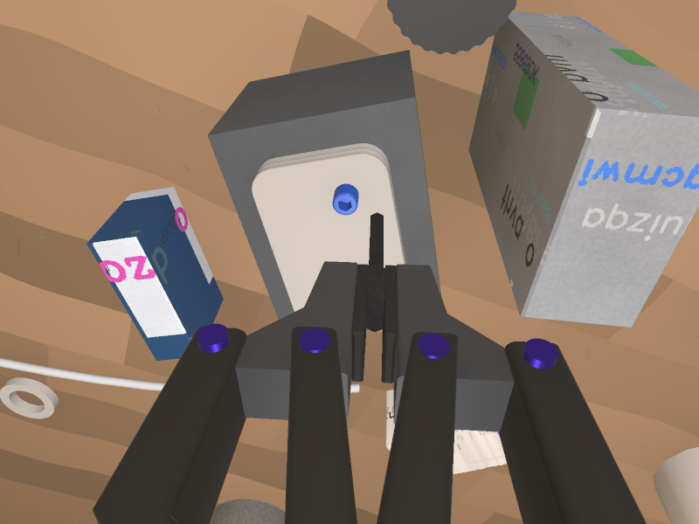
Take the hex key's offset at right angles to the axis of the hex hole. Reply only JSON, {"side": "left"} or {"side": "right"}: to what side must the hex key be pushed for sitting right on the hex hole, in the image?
{"side": "left"}

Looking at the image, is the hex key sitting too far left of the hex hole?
No

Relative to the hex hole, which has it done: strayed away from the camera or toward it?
toward

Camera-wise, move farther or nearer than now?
Farther

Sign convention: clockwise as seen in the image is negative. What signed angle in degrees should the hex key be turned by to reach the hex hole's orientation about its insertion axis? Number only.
12

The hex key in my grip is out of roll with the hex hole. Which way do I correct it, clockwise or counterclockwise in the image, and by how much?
Counterclockwise, by 12°.

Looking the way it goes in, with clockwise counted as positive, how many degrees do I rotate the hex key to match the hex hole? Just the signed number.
-12

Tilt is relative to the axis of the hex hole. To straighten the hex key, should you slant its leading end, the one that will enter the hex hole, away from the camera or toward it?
away

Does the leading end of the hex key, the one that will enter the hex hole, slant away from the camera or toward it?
toward

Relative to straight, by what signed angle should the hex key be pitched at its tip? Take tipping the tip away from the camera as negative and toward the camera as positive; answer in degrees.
-3°
